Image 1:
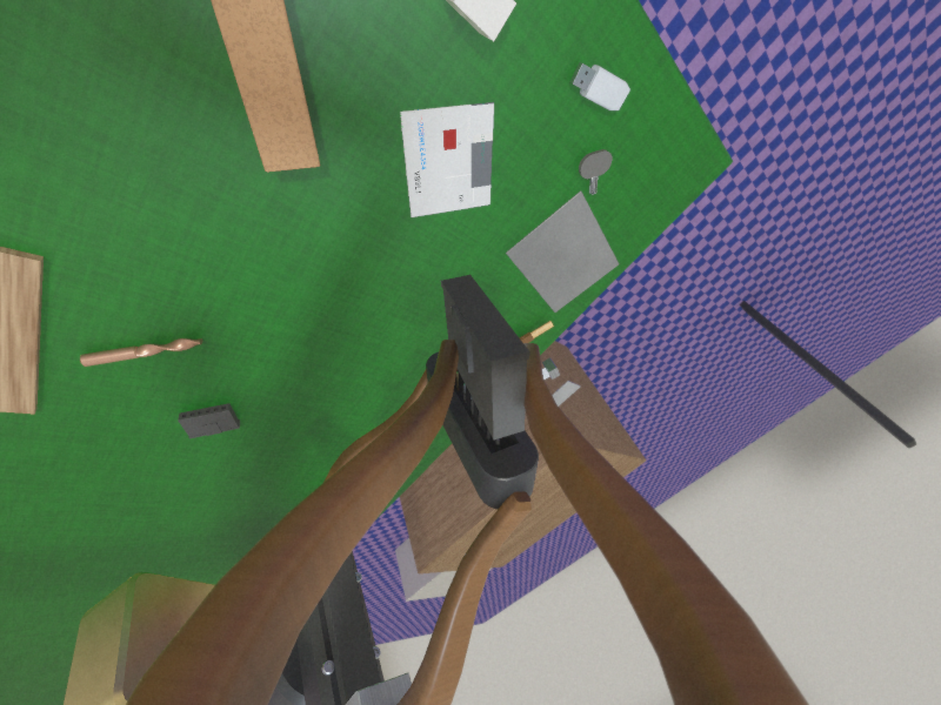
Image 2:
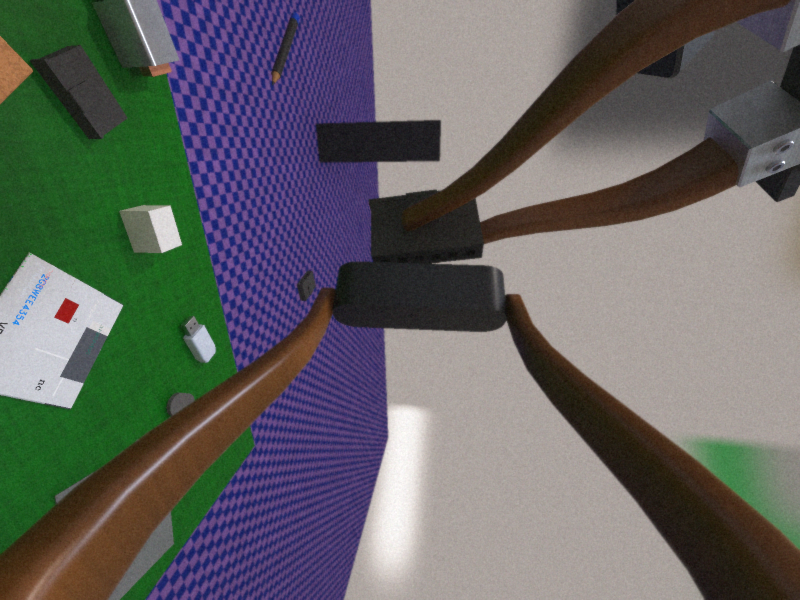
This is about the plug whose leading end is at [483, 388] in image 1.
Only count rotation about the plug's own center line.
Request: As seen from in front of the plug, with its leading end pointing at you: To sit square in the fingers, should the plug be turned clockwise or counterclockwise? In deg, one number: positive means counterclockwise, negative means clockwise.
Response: +22.4

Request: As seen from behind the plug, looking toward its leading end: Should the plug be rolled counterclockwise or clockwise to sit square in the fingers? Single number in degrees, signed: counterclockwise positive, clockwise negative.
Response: -22.4

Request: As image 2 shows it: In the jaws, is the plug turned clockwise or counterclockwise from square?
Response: clockwise
